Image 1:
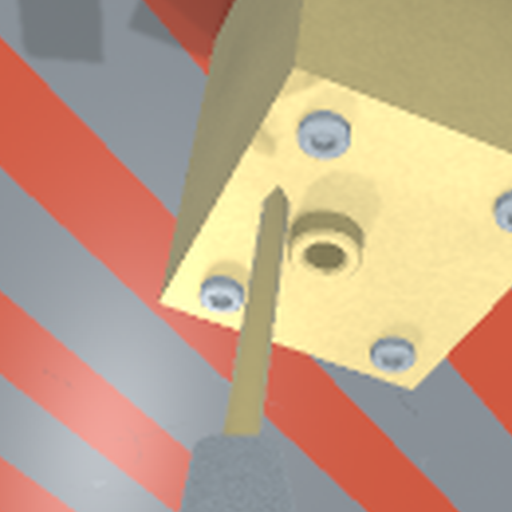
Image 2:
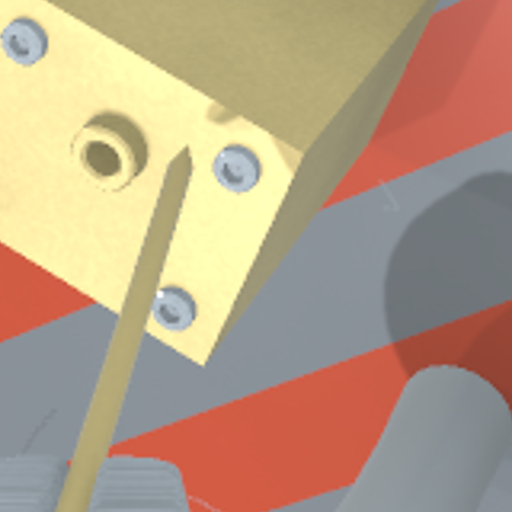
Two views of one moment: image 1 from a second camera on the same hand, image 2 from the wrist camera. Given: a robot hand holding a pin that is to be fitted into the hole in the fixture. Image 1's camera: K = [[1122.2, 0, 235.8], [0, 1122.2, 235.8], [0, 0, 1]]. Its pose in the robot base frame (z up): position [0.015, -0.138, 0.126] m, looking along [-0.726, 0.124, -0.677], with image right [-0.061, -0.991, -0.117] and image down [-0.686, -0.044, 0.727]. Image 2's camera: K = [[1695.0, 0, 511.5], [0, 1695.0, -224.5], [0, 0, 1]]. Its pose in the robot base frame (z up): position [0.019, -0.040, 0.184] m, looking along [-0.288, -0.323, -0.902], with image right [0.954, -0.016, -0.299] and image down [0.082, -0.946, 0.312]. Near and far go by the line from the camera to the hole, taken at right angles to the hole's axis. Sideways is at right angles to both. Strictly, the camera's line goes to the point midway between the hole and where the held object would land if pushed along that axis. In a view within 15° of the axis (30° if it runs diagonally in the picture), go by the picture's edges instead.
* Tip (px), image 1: [278, 187]
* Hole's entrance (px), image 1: [324, 258]
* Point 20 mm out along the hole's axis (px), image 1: [310, 427]
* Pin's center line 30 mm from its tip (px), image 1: [249, 380]
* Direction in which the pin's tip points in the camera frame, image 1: [0.10, -0.49, 0.87]
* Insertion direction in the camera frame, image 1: [0.12, -0.73, 0.68]
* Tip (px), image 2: [187, 146]
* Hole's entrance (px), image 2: [101, 160]
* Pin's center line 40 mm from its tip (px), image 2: [98, 430]
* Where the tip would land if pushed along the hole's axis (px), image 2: [192, 141]
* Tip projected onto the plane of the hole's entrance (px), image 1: [279, 178]

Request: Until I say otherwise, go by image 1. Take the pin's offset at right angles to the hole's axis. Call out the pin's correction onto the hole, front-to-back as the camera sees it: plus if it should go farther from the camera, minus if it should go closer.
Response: +10.4 mm

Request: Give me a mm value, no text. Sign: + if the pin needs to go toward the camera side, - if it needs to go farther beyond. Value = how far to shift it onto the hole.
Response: -10.4

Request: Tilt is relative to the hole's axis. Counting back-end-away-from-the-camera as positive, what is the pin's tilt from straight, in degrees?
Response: -18 degrees
